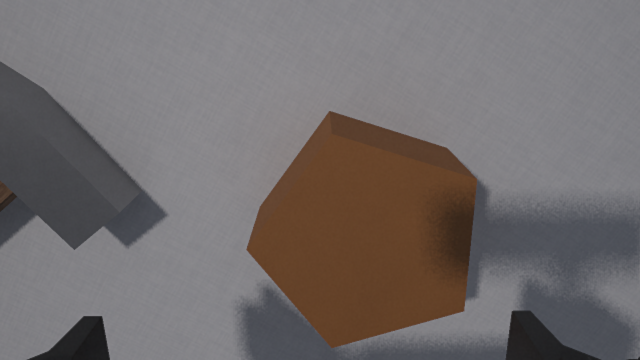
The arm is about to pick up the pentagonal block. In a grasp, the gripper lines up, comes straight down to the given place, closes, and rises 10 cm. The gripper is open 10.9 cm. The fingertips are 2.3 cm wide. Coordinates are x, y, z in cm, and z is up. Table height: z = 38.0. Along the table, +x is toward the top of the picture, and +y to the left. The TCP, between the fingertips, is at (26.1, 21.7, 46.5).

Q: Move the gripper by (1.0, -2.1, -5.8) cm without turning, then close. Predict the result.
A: It's held firmly, and lifts cleanly.

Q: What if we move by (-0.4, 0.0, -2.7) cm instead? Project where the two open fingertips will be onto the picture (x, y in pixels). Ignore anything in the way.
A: (143, 309) and (475, 305)

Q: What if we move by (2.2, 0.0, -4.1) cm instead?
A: (148, 218) and (471, 214)

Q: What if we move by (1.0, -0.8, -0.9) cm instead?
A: (144, 301) and (527, 296)
